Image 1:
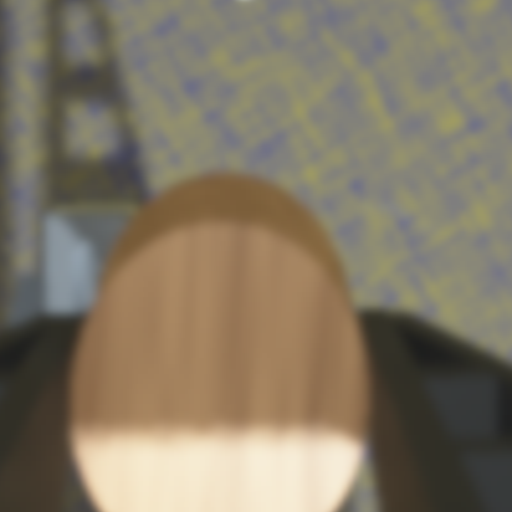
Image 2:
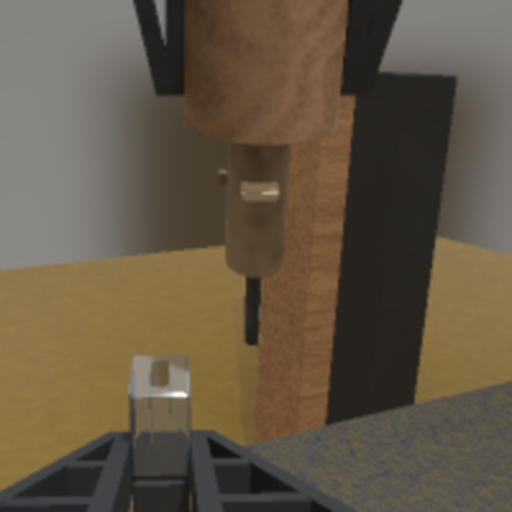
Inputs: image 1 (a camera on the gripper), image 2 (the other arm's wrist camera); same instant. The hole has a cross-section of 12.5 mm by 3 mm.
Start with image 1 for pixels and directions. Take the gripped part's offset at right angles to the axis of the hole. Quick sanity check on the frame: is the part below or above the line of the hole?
Above
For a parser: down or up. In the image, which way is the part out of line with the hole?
up
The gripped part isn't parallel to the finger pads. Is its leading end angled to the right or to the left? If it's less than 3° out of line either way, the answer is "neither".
neither
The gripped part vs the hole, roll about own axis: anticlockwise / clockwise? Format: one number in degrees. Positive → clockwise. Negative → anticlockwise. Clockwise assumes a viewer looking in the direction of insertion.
4
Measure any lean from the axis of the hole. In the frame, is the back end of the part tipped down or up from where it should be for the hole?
down
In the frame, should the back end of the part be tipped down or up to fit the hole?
up
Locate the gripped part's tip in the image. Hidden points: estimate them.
[226, 242]
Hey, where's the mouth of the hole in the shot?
[87, 302]
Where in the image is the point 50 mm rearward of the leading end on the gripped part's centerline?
[220, 396]
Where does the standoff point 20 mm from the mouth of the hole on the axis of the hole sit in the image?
[65, 331]
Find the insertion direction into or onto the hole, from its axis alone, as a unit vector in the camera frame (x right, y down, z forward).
[0.00, -0.10, 1.00]
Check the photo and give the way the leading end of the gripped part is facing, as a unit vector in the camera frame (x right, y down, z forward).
[-0.01, -0.22, 0.97]
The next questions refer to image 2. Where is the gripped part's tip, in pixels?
[251, 330]
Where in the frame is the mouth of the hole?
[159, 373]
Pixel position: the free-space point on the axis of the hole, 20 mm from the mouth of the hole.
[156, 244]
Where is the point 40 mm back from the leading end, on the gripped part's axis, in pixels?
[262, 63]
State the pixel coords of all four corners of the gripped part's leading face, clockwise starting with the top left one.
[244, 317], [256, 317], [258, 345], [245, 345]
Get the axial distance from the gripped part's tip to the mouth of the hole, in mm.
4.6 mm
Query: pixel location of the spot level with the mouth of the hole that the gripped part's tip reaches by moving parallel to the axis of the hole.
[250, 358]
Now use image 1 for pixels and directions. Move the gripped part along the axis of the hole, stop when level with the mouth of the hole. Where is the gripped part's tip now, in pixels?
[227, 238]
